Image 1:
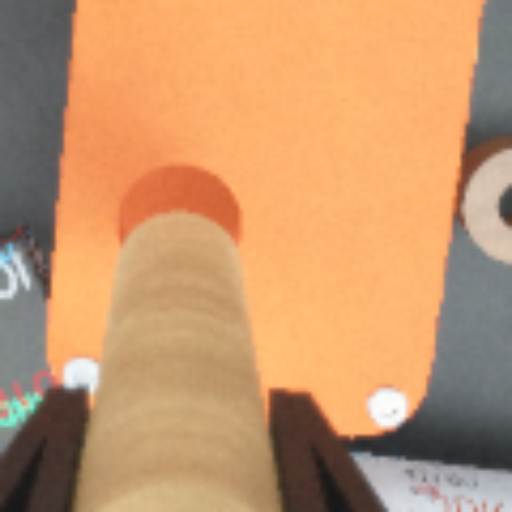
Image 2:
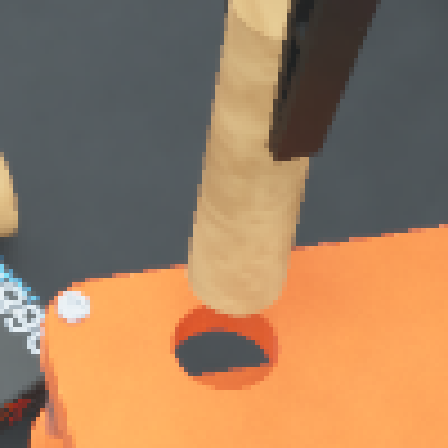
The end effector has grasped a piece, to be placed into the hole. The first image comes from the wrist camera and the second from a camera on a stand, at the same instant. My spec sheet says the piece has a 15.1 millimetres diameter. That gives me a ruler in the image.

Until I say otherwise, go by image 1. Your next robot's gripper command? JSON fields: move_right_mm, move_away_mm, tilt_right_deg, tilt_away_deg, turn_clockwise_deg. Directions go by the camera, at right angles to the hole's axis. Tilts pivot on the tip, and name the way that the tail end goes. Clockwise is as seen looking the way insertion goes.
{"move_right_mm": 0.0, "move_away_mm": -0.4, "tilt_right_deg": 0, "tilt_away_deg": 0, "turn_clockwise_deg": 0}
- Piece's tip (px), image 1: [179, 273]
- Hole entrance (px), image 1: [179, 225]
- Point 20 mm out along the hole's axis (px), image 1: [178, 271]
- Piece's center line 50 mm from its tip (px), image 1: [177, 474]
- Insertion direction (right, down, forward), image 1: [0.01, -0.16, 0.99]
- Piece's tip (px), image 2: [235, 274]
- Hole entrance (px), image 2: [225, 345]
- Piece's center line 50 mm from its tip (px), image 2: [272, 70]
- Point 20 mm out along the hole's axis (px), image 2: [239, 271]
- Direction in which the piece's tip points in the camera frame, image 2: [-0.01, 0.54, 0.84]
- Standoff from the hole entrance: 0.019 m
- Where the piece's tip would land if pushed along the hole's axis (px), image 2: [223, 346]
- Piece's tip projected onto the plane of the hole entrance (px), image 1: [179, 228]
